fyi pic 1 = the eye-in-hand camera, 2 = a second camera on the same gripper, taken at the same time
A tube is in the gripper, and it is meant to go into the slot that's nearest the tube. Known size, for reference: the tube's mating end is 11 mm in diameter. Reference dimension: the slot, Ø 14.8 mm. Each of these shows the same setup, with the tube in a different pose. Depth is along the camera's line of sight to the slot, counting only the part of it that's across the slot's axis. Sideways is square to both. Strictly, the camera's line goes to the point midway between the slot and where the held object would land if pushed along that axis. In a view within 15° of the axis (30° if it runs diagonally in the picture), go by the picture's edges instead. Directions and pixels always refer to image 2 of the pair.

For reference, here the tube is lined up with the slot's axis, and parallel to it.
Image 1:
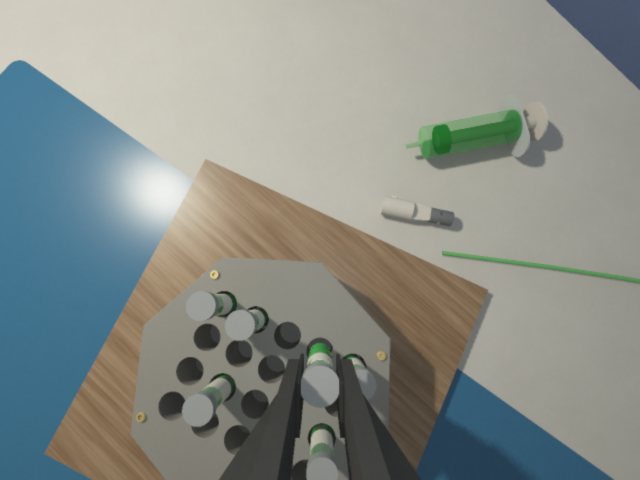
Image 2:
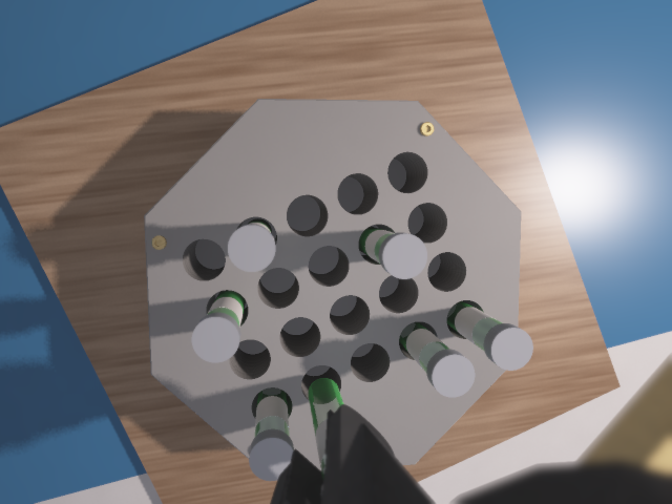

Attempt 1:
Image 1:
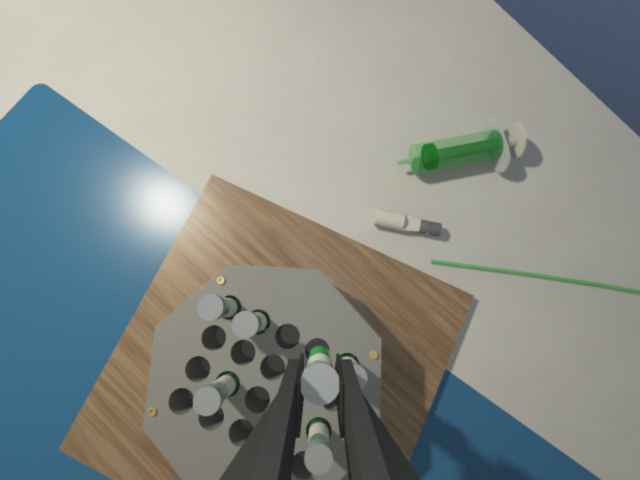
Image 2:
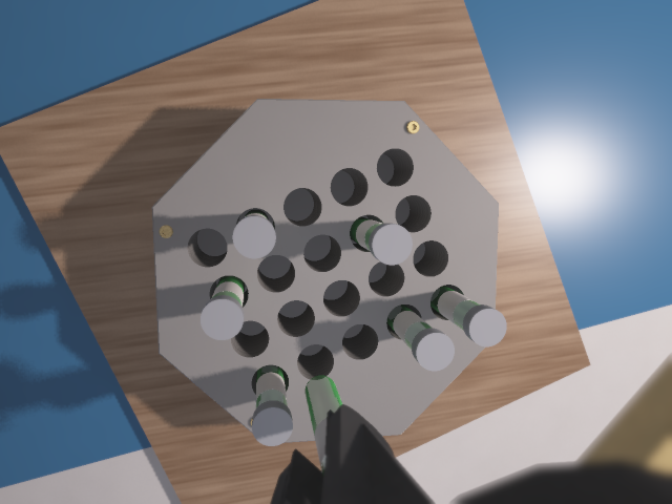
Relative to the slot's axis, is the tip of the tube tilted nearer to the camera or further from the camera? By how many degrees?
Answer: 0°

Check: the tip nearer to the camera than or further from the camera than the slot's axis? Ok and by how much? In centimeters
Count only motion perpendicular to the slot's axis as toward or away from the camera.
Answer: 0.08 cm further

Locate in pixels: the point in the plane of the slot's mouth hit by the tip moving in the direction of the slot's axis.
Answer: (313, 365)

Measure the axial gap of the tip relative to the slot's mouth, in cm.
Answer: 2.59

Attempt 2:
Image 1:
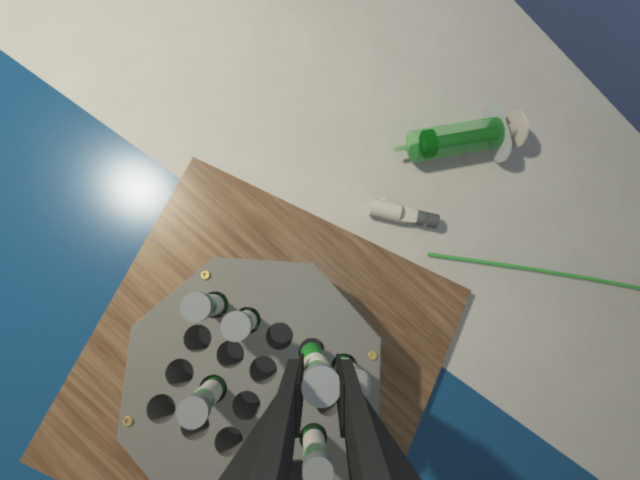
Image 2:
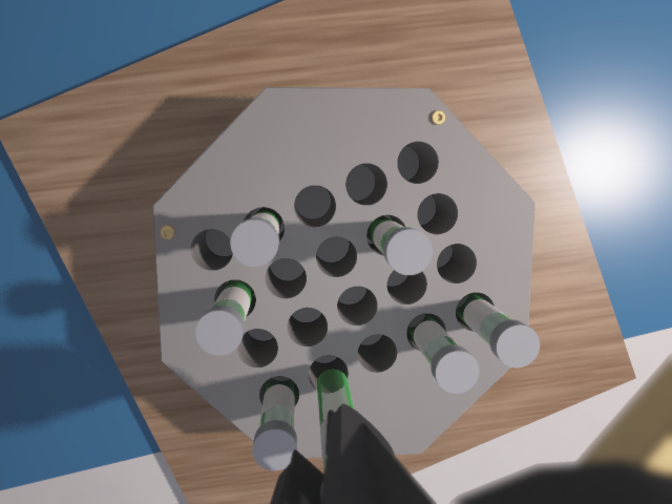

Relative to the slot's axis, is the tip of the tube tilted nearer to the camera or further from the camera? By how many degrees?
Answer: 0°

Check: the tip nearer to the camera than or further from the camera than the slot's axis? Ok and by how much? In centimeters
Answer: 0.00 cm

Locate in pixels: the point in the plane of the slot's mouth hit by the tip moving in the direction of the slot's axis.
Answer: (330, 373)

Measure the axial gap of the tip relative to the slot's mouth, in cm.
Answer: 0.88

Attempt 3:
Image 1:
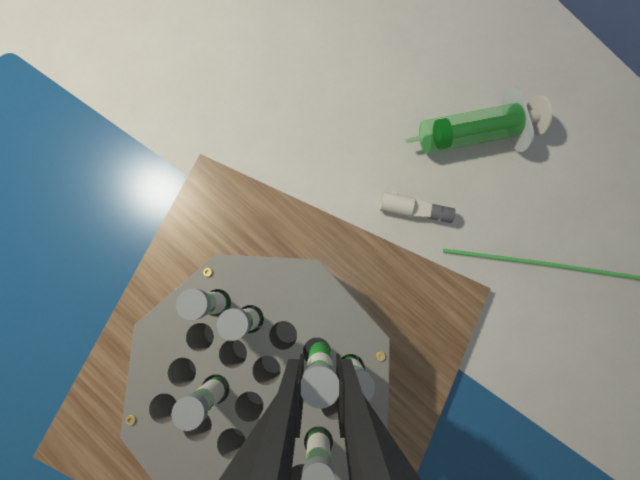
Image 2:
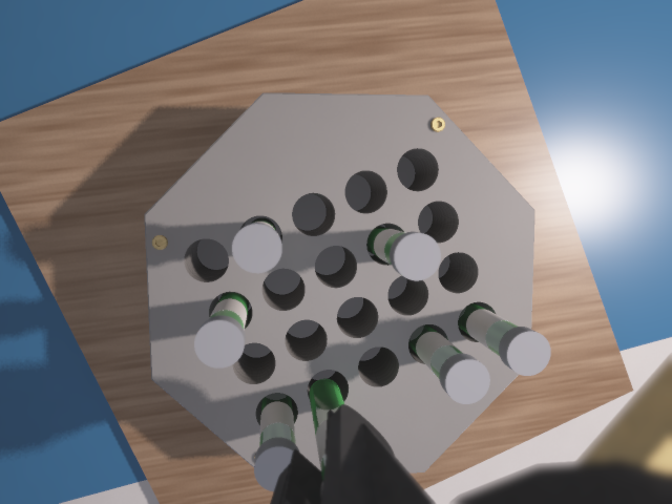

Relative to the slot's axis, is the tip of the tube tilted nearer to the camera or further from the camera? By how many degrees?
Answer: 0°

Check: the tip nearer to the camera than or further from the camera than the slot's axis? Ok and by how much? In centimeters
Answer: 0.06 cm further

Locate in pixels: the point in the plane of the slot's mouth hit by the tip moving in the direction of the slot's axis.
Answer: (324, 392)

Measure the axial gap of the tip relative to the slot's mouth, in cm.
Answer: 0.02

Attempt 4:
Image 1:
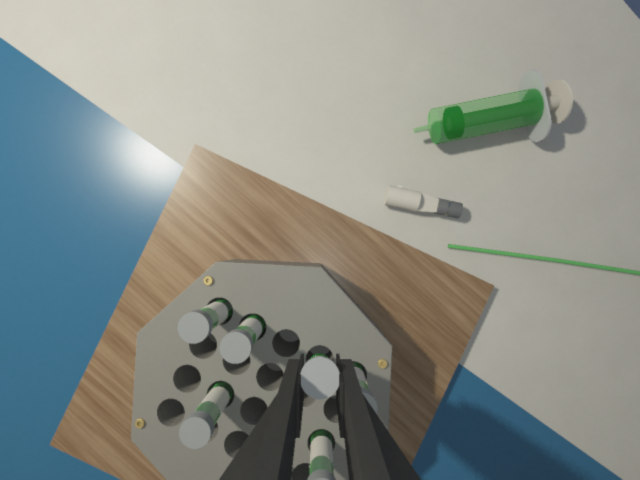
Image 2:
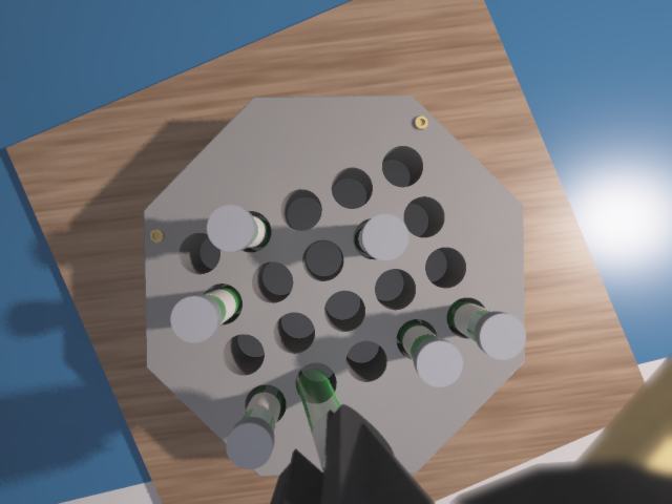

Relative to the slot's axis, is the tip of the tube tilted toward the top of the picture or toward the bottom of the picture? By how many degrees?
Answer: 9° up

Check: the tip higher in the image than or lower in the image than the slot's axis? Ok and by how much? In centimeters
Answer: 0.11 cm higher

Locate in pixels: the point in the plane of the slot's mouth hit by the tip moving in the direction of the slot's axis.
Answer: (313, 380)

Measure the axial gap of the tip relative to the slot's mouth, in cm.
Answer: 0.32

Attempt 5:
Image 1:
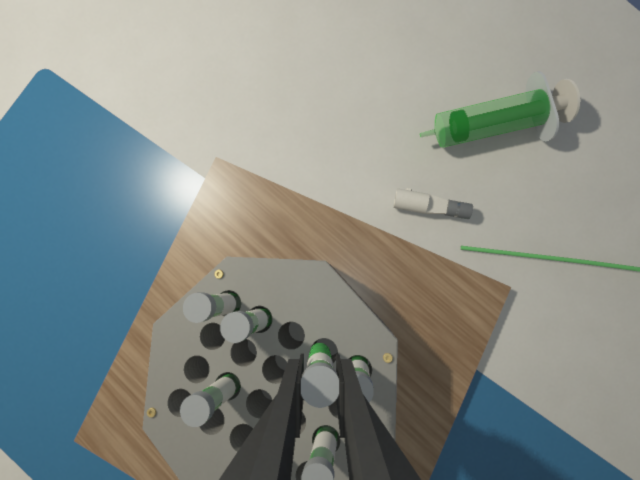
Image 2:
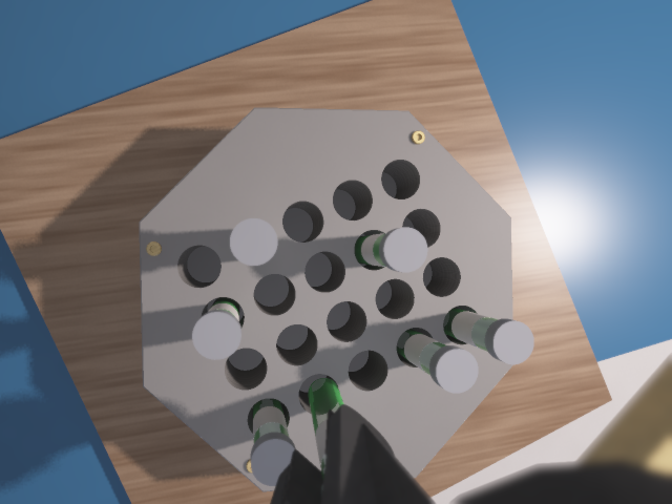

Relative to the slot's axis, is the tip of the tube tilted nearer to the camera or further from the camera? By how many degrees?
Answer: 4° nearer

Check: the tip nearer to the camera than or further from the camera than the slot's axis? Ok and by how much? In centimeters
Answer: 0.09 cm nearer

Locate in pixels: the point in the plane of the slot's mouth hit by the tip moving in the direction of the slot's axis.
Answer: (322, 390)

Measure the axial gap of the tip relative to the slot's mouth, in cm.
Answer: 0.29
